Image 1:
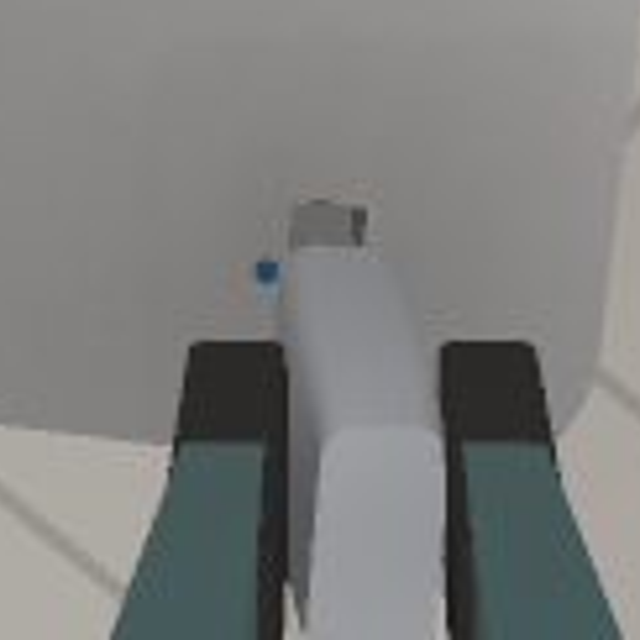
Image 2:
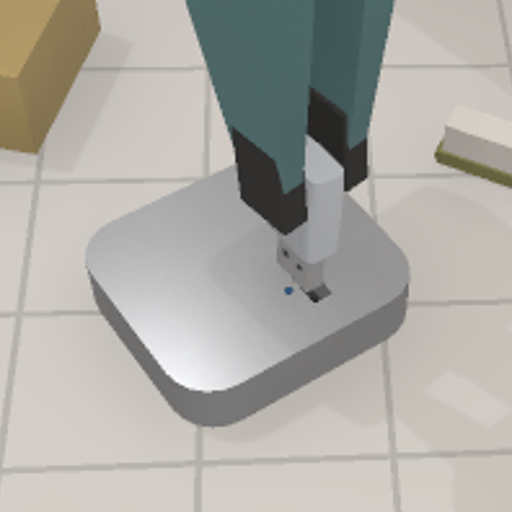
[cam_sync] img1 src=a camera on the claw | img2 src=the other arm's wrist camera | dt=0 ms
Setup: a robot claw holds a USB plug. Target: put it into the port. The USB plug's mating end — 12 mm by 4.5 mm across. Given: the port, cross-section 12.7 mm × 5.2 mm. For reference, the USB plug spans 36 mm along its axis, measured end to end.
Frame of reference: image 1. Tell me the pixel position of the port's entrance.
(328, 278)
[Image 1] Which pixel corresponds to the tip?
(312, 274)
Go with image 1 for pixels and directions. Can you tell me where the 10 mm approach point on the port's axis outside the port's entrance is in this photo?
(332, 340)
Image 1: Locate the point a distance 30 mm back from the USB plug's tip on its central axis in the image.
(365, 495)
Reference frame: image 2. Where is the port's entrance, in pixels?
(308, 281)
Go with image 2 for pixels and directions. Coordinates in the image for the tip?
(298, 273)
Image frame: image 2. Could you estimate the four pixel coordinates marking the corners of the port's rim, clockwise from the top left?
(283, 268), (302, 259), (332, 293), (314, 303)
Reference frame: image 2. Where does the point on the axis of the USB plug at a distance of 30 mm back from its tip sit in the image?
(307, 177)
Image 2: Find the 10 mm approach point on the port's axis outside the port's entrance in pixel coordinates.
(307, 253)
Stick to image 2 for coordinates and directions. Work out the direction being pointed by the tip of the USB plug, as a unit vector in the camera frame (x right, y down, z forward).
[-0.13, 0.63, 0.77]
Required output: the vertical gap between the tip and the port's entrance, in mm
2.5 mm
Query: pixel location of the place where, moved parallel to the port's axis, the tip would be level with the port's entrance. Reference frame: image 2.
(299, 280)
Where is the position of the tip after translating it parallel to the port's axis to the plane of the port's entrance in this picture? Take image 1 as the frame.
(311, 259)
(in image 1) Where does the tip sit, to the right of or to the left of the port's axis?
Left
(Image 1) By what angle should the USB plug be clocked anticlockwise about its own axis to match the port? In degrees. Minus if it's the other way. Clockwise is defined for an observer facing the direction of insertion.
-2.4
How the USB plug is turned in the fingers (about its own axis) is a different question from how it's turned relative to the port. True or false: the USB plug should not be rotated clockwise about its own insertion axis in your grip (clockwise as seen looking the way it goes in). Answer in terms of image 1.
True
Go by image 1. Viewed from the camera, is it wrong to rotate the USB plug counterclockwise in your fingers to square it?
No
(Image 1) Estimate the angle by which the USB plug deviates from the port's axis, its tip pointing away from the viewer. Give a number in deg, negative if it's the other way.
-0.8
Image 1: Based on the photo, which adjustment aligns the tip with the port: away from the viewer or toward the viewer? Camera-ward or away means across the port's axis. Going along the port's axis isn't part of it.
Away
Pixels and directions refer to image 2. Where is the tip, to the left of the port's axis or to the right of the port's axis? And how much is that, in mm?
Left, 2.1 mm
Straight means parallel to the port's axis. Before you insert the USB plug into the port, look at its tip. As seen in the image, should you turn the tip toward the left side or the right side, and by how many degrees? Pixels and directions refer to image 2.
The right side, 4.4 degrees
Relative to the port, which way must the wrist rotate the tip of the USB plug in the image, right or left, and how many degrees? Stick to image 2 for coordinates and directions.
Right, 4.4 degrees
